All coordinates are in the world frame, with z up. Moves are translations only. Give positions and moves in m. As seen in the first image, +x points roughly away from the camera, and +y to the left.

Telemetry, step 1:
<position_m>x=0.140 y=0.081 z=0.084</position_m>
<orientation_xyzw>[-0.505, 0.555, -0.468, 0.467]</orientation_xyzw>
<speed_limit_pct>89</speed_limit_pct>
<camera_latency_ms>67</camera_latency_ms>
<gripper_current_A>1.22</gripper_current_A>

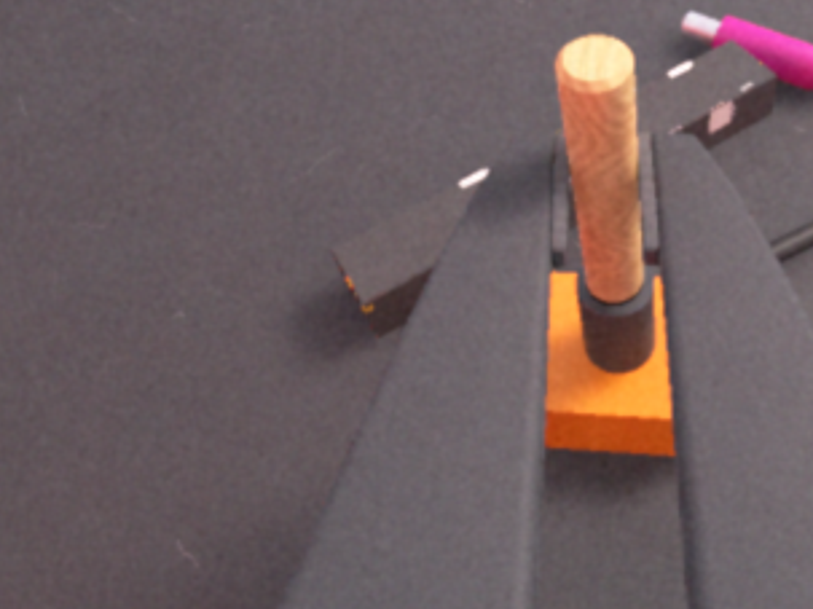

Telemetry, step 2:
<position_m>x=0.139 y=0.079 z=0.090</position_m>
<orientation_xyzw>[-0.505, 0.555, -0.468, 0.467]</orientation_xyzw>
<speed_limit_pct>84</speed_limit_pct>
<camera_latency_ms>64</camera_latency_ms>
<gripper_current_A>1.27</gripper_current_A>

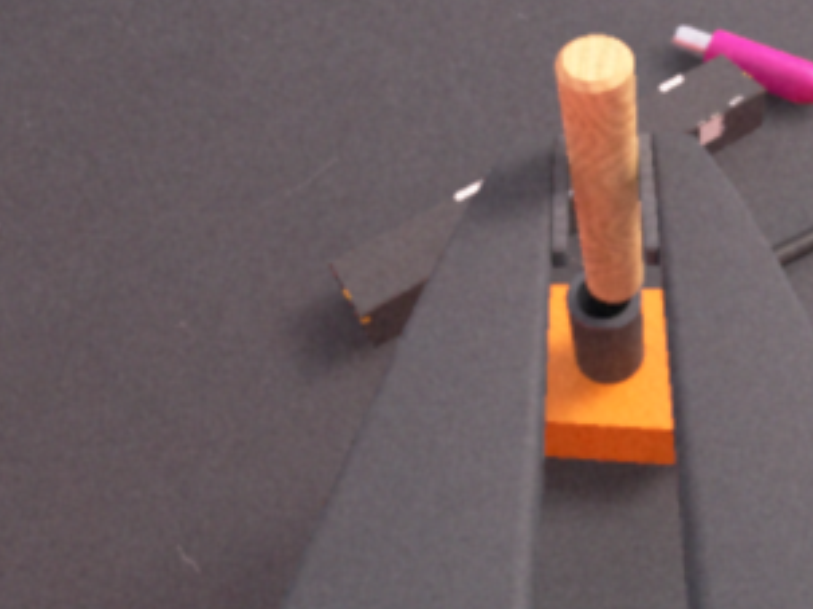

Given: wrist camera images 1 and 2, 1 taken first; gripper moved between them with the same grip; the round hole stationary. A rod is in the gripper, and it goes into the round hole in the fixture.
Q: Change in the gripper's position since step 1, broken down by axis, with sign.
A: x=-0.001 y=-0.002 z=0.006
